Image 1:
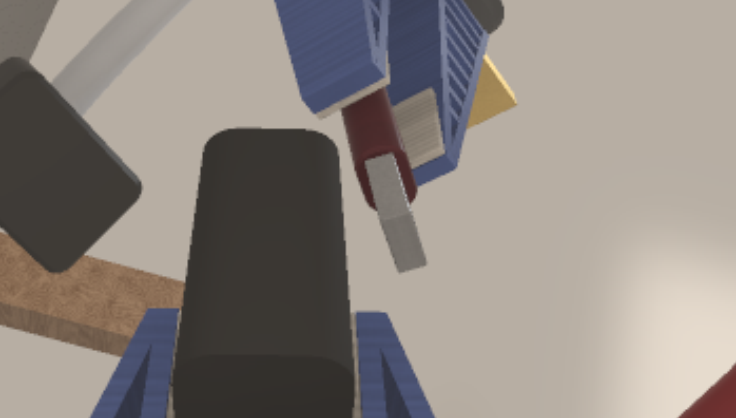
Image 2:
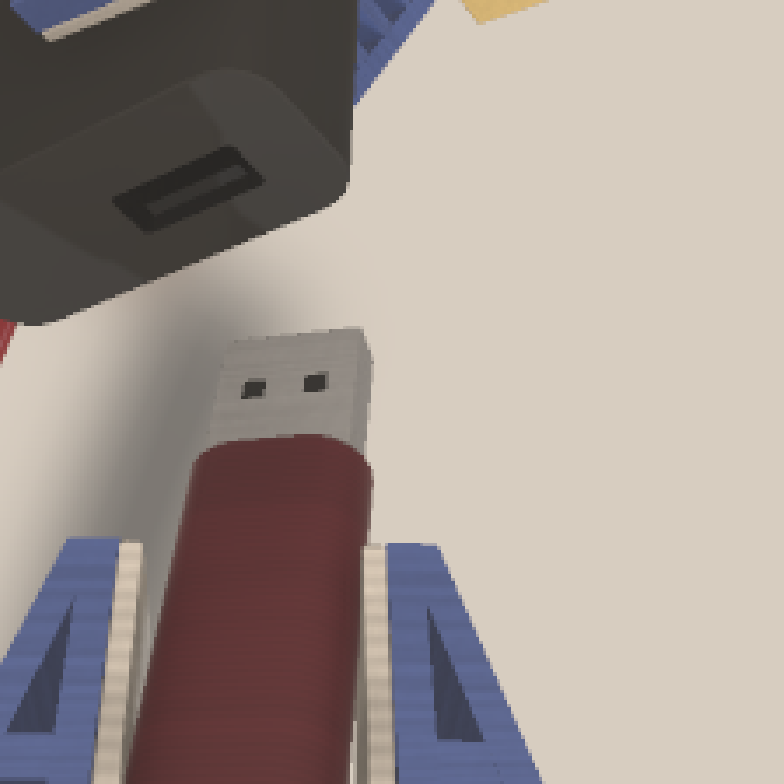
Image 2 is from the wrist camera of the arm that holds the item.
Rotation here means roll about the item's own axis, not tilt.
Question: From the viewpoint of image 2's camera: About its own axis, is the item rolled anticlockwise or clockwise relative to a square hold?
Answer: anticlockwise
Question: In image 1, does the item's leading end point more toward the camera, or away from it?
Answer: toward
